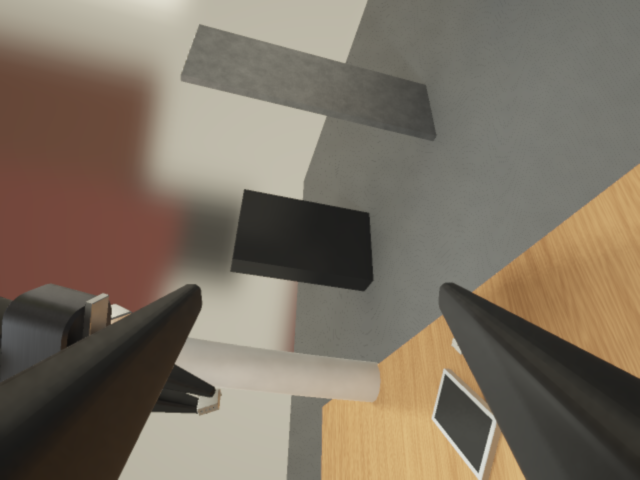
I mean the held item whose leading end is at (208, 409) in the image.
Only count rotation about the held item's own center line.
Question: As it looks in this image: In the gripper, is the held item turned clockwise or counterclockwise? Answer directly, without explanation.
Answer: counterclockwise
